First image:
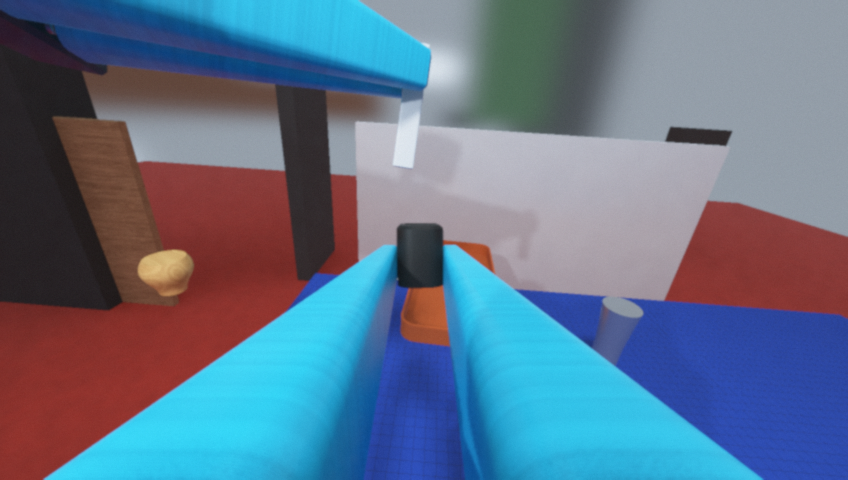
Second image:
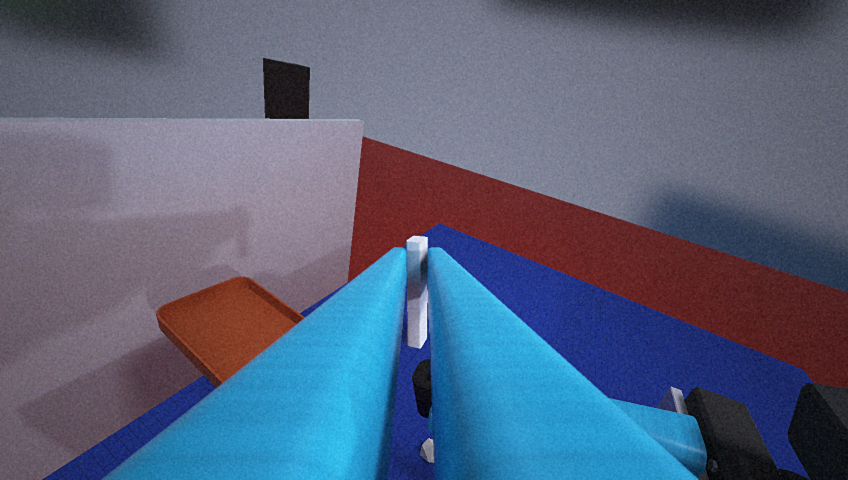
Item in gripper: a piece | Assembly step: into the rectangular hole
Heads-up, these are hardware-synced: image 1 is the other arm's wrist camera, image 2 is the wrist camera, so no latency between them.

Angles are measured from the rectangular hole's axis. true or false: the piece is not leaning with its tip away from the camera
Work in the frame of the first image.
false
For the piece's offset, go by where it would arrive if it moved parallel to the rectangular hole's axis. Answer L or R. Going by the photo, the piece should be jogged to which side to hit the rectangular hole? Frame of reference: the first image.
R
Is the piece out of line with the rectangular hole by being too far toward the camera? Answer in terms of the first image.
No
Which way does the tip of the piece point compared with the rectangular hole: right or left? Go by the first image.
Left
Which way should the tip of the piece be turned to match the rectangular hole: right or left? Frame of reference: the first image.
Right
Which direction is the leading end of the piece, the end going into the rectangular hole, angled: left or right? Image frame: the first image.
left
